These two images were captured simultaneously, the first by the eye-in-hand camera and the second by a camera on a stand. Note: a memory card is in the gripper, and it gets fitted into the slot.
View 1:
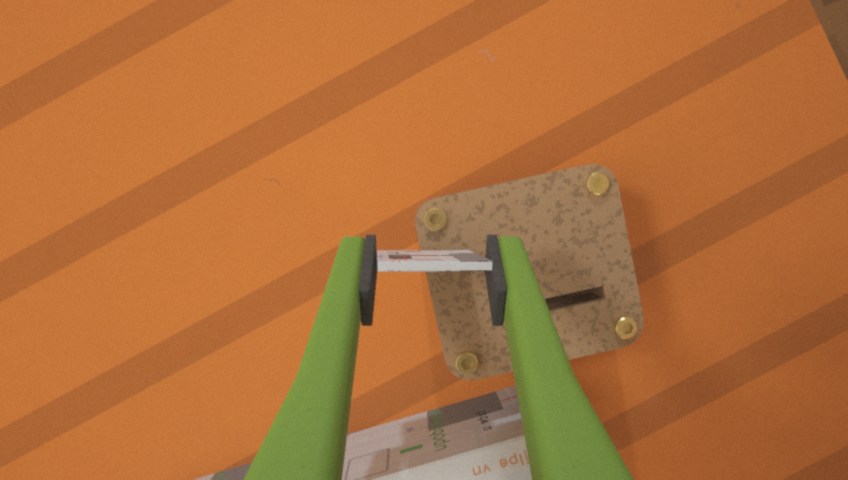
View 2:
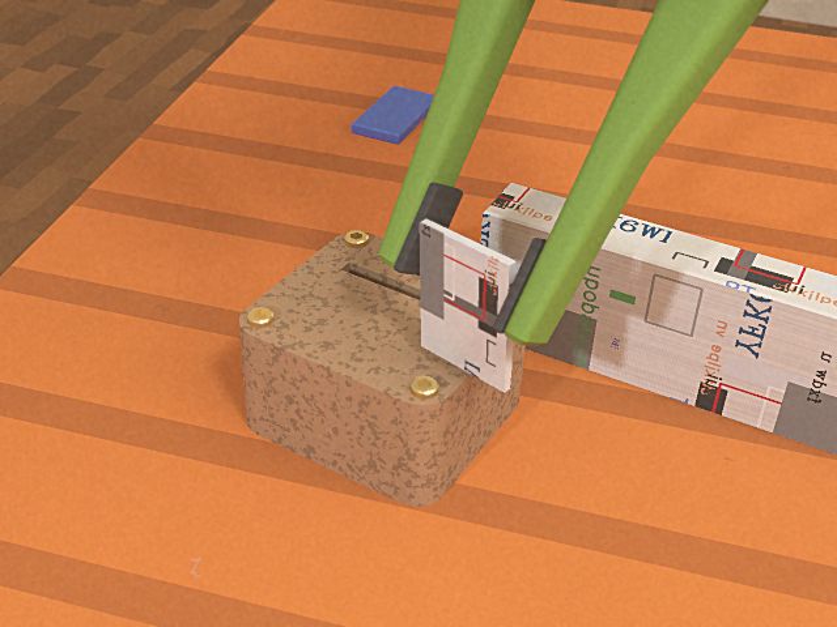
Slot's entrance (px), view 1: (557, 302)
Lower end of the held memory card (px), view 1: (422, 254)
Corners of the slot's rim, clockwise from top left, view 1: (509, 306), (602, 285), (605, 299), (512, 320)
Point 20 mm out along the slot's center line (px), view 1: (578, 317)
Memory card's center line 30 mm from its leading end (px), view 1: (434, 265)
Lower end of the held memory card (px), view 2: (464, 367)
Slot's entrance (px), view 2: (389, 283)
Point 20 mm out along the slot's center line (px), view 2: (391, 212)
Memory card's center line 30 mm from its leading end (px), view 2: (466, 249)
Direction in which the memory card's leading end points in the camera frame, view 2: [0.01, 0.82, 0.58]
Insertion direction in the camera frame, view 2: [-0.04, 0.80, 0.60]
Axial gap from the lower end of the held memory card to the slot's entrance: 3.1 mm
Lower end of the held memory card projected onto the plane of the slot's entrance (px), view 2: (464, 378)
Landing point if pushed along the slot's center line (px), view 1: (422, 253)
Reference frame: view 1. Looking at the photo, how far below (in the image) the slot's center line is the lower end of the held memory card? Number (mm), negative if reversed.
-13.5
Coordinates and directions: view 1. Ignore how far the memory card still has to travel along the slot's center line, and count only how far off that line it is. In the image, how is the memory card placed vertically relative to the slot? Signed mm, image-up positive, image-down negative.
+13.5 mm
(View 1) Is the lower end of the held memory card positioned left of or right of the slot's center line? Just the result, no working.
Left
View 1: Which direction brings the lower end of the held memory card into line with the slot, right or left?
Right
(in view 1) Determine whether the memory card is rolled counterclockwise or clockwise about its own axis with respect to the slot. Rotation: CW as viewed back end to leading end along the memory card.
Clockwise
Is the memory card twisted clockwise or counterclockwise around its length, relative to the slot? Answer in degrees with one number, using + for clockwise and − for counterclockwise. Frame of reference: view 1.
12.4
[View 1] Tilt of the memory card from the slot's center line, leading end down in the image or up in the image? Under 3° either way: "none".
none
